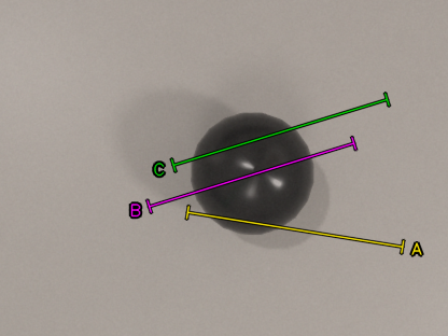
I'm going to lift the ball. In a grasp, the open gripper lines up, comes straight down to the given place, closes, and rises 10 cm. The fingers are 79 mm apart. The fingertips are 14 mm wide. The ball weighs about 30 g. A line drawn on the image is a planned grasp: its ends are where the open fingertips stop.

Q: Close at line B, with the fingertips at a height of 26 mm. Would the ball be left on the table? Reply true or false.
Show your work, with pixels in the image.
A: Open fingertips: (149, 206) and (353, 143)
Way in: clear.
The fingers overlap it by 20 mm from their tips.
Width at the pads: 43 mm
Once gripped, the pads press on it about 10° from head-on.
Weight: about 30 g
Center of mass: (251, 173), 1 mm horizontally from the middle of where it's gripped
The pads can hold that.
Answer: false
